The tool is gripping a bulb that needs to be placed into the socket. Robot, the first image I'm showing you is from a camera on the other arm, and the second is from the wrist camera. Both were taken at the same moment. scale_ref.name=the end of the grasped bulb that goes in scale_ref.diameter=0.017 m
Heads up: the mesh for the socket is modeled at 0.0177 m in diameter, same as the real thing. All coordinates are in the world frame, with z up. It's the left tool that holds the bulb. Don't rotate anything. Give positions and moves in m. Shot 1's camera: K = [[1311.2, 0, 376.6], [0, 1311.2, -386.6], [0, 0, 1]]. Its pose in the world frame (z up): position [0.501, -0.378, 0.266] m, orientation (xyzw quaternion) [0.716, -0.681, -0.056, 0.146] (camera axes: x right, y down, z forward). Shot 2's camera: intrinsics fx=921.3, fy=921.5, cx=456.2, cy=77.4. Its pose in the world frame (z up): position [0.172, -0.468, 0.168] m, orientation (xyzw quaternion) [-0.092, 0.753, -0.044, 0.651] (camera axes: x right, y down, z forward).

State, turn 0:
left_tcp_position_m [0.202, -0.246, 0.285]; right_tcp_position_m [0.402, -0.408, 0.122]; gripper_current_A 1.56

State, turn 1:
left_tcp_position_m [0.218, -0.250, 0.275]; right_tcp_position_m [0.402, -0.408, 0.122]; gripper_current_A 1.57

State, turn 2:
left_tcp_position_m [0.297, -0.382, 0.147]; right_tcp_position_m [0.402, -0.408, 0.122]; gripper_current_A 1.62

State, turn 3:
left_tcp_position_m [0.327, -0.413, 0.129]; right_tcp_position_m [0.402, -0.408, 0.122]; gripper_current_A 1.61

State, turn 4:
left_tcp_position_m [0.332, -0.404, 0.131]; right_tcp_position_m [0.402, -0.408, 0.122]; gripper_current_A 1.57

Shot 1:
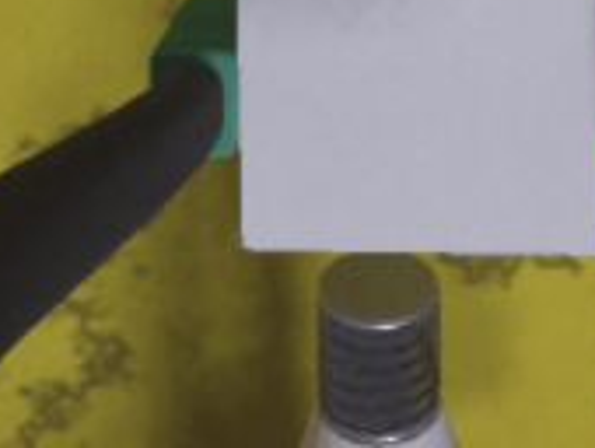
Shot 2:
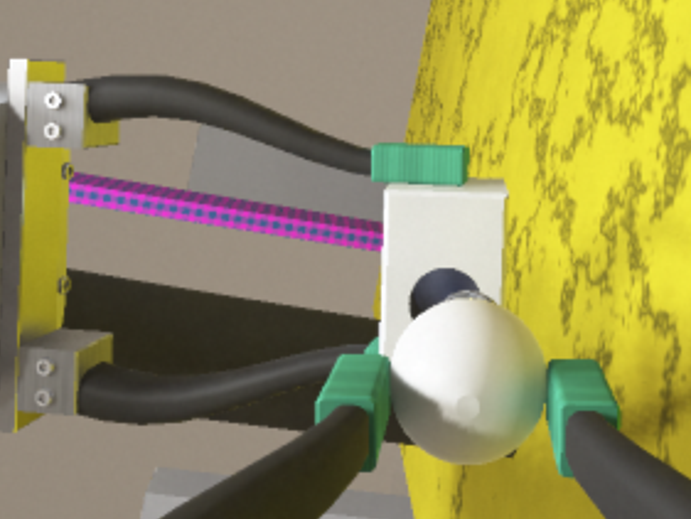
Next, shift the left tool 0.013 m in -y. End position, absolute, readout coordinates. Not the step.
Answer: [0.332, -0.417, 0.131]

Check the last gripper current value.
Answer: 1.57 A

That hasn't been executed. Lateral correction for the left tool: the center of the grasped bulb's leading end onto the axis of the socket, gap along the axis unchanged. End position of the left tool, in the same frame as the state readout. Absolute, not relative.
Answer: [0.333, -0.404, 0.137]
